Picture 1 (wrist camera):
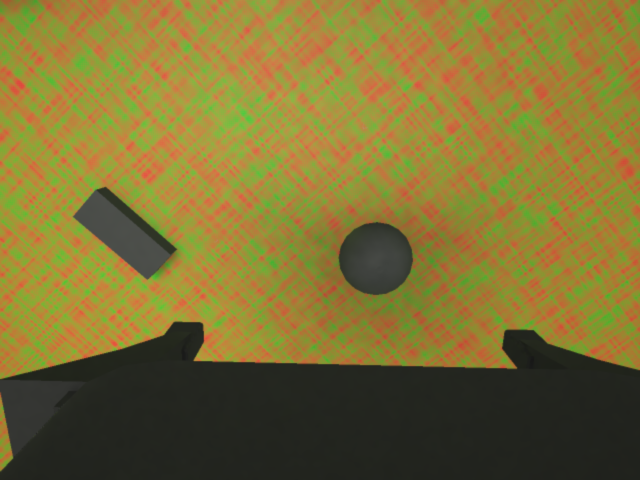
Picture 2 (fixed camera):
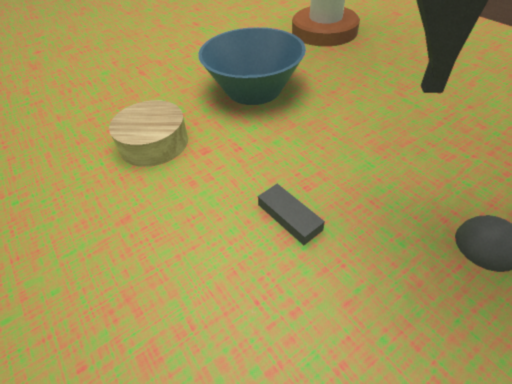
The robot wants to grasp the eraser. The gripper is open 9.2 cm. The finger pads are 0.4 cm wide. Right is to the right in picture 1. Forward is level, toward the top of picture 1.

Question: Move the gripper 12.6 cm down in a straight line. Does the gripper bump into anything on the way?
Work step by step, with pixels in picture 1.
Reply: Path of the gripper's tip: [353, 335] to [339, 234]
Height above the table: 11.3 cm to -1.3 cm
After 11.4 cm, a finger hits the table at [256, 233].
Answer: Yes.
